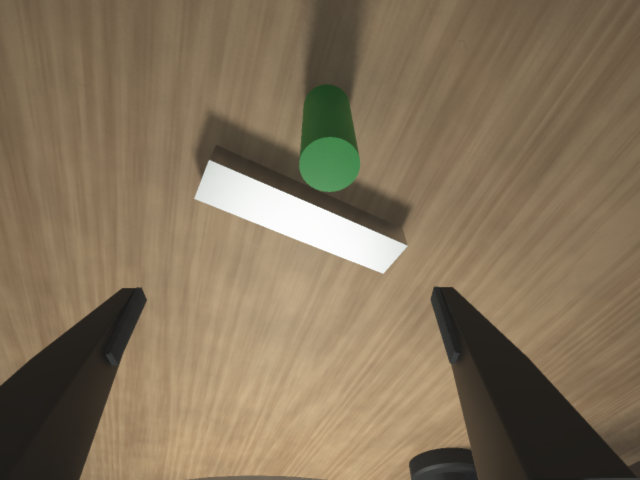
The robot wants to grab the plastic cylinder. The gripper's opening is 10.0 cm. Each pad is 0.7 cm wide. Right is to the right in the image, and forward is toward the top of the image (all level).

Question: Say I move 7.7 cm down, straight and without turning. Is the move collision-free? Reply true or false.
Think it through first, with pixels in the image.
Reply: Path of the gripper's tip: (288, 292) to (297, 179)
Height above the table: 10.5 cm to 2.8 cm
Nothing is in the way.
Answer: true

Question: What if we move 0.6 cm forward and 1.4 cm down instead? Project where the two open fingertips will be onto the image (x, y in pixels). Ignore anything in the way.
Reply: (153, 252) and (425, 251)

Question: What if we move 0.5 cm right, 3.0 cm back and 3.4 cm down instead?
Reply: (198, 282) and (412, 282)

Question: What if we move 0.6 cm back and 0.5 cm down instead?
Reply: (154, 292) and (425, 292)

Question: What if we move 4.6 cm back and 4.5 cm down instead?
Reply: (201, 288) and (394, 288)

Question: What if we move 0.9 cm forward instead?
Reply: (136, 274) and (436, 273)

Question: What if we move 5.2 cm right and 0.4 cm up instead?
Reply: (295, 300) and (586, 299)

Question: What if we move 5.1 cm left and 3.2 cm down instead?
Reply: (48, 234) and (291, 234)
